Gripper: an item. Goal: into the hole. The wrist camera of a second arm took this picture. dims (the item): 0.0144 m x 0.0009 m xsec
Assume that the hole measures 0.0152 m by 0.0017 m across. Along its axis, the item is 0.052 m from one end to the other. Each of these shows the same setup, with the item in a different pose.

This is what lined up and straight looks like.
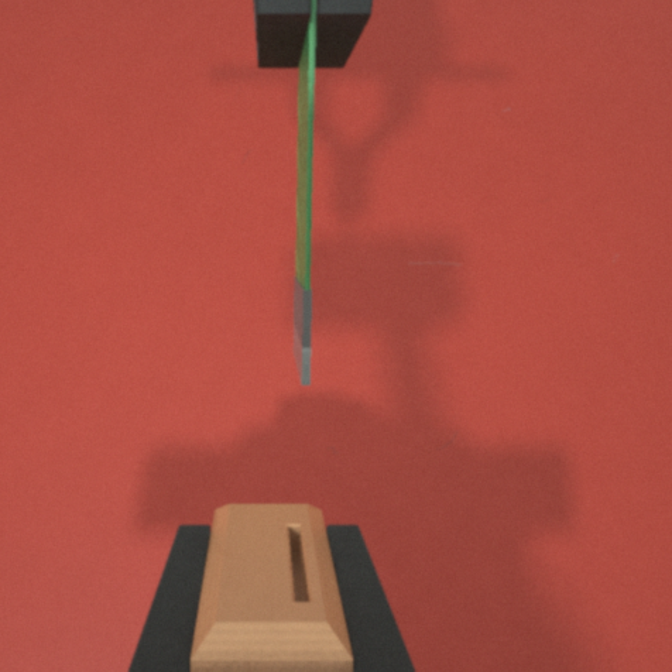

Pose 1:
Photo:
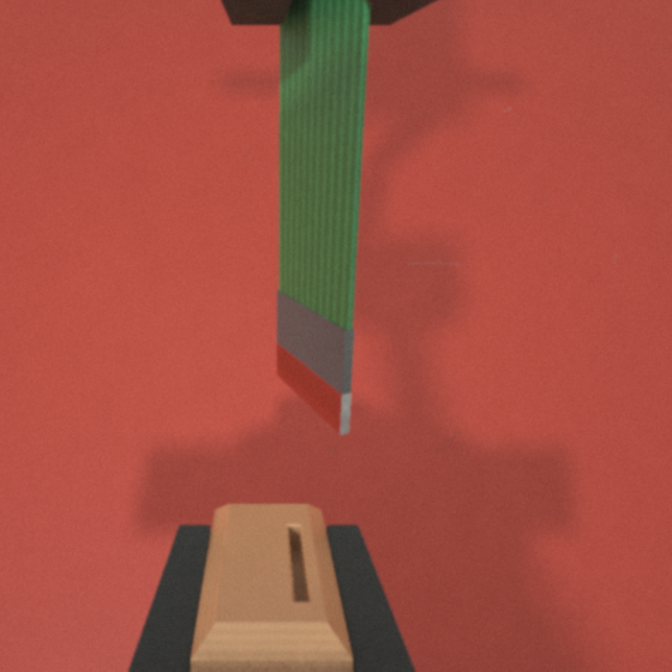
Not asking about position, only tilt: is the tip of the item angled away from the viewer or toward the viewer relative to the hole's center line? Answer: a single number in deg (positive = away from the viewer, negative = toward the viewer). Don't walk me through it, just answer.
8
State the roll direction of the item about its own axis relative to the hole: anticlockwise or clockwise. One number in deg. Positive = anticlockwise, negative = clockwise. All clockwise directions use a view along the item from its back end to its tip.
22
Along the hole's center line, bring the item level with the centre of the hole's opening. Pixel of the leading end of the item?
(304, 603)

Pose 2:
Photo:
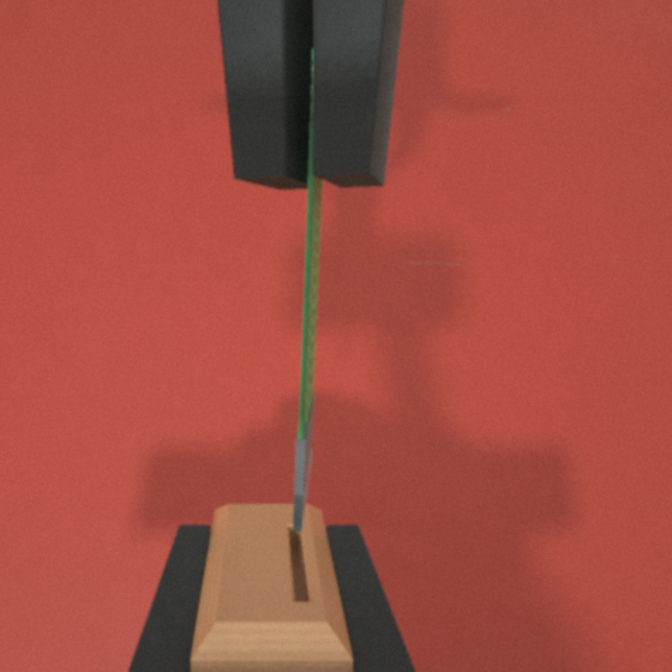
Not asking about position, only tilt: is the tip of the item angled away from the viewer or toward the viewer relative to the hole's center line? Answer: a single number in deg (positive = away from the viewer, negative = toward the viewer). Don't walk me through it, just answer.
0
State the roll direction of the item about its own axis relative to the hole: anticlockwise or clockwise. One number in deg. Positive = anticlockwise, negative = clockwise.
-9
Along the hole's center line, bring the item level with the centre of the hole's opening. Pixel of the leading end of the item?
(301, 582)

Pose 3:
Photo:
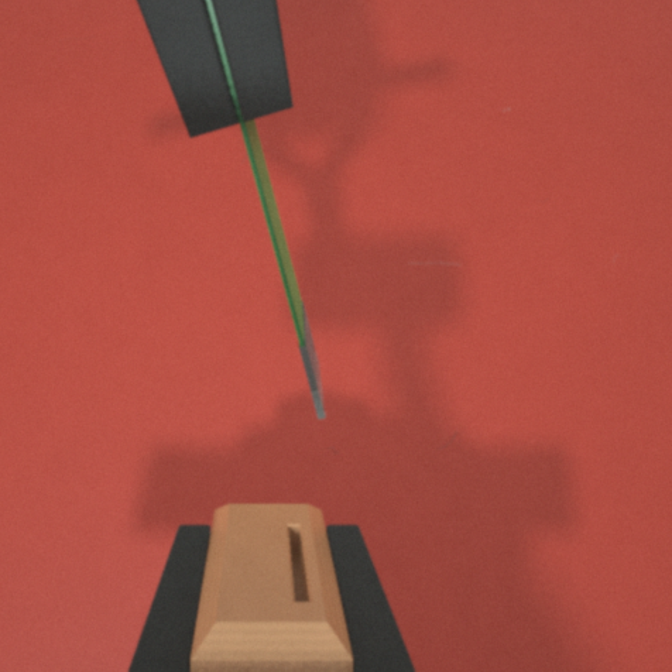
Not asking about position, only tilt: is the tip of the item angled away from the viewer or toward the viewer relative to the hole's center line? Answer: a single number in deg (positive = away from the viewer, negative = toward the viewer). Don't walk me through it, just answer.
13
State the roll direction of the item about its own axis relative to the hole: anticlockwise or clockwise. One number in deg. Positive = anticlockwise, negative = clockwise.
-4
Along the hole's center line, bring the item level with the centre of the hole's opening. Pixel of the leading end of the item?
(315, 525)

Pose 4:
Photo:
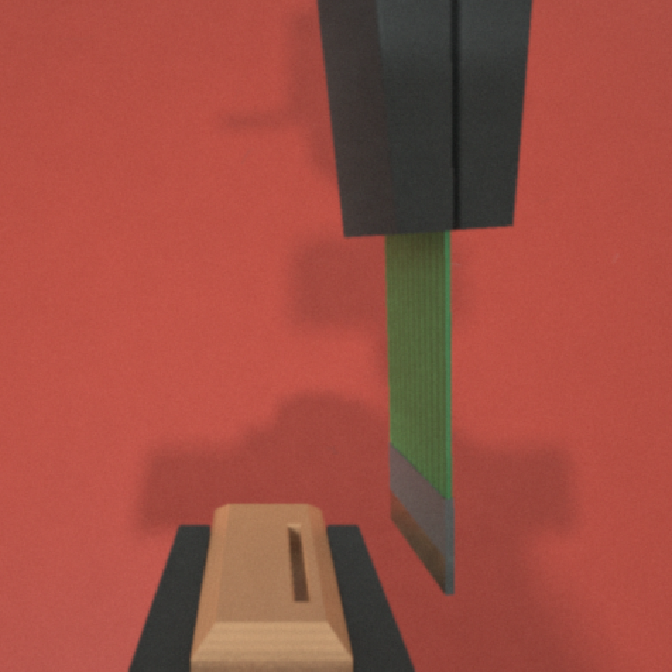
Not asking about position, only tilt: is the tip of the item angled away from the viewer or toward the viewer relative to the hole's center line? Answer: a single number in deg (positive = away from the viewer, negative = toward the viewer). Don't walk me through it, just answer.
-1
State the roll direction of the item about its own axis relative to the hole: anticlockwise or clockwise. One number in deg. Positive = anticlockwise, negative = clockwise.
7
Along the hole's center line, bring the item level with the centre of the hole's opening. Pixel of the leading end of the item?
(415, 603)

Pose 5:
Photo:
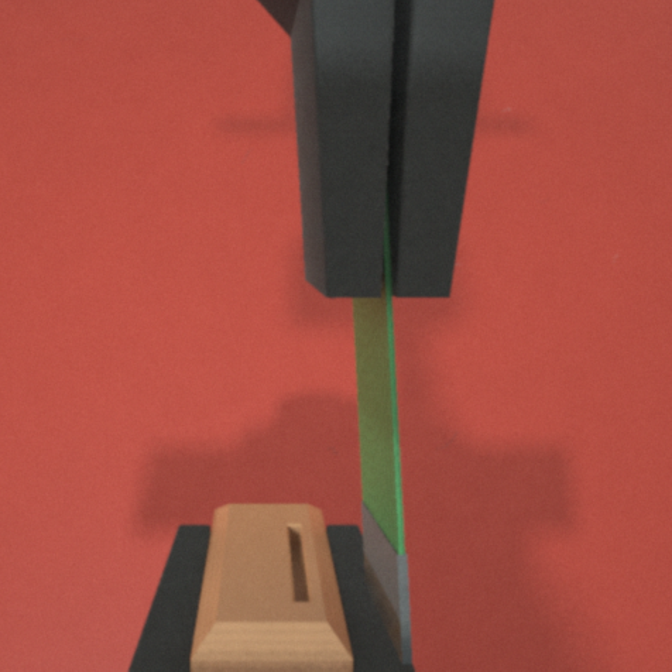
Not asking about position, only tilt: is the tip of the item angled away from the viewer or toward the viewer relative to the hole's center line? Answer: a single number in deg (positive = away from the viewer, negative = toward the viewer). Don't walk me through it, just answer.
-10
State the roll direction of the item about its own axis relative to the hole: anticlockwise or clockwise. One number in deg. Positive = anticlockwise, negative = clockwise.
2
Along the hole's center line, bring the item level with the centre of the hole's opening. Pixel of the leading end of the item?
(385, 631)

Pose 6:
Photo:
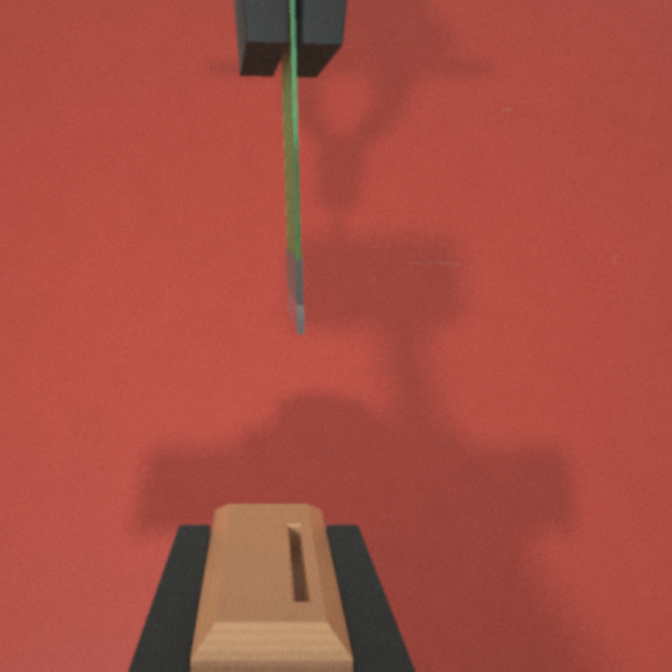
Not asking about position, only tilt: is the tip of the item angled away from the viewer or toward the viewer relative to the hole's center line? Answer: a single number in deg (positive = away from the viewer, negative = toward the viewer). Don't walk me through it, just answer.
5
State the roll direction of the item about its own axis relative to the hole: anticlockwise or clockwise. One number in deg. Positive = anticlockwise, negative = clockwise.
2
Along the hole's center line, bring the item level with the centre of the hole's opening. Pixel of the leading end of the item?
(293, 492)

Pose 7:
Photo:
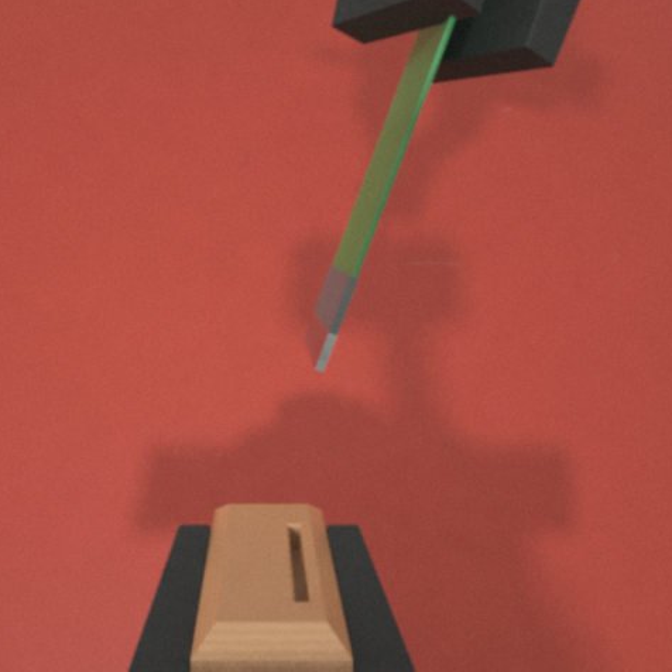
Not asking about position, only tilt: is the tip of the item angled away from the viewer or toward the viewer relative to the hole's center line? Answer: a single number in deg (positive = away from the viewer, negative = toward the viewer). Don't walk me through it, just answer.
-2
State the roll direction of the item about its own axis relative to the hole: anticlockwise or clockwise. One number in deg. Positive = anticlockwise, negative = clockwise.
0
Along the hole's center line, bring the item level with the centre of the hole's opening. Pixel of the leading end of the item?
(307, 564)
